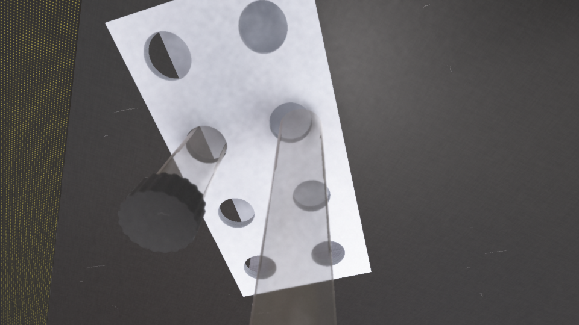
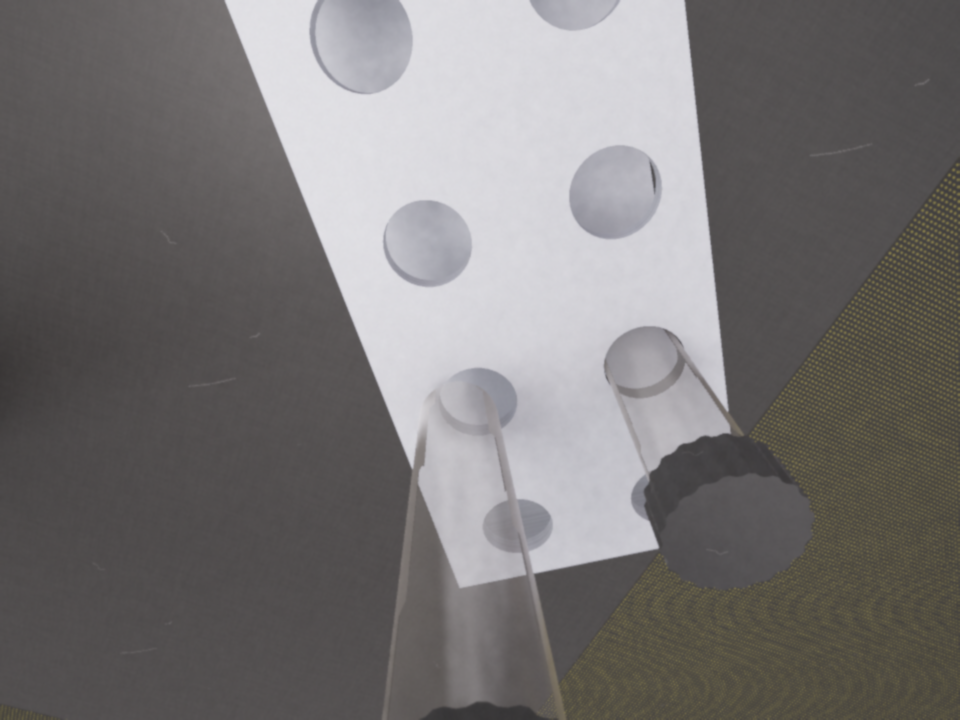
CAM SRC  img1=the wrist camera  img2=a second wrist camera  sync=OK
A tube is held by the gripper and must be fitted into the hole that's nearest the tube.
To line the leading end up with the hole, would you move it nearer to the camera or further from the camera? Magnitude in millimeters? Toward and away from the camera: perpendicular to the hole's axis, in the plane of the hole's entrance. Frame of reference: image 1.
0.2 mm further
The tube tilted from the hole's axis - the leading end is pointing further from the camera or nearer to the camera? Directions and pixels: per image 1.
nearer
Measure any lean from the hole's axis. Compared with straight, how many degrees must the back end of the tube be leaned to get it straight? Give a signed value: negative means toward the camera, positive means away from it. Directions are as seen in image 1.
-10.5°
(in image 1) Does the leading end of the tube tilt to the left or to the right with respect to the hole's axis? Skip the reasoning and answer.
right
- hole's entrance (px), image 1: (290, 123)
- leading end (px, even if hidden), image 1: (301, 127)
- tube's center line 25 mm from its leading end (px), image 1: (300, 154)
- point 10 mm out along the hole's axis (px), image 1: (290, 129)
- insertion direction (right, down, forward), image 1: [0.00, -0.45, 0.89]
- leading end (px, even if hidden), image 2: (458, 417)
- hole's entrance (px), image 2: (478, 402)
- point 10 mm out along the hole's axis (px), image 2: (477, 420)
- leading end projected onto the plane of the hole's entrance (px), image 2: (459, 404)
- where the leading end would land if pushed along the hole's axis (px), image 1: (300, 122)
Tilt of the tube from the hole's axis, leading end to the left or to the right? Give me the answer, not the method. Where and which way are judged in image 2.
left
